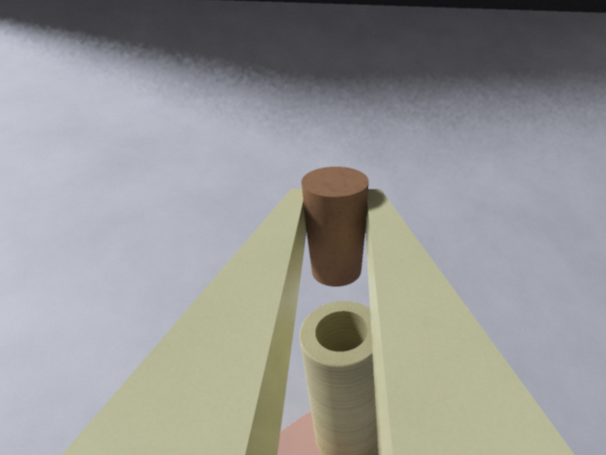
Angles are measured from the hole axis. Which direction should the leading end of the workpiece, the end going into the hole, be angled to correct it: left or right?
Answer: right
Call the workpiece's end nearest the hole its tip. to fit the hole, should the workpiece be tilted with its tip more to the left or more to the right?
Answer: right
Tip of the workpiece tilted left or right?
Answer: Left
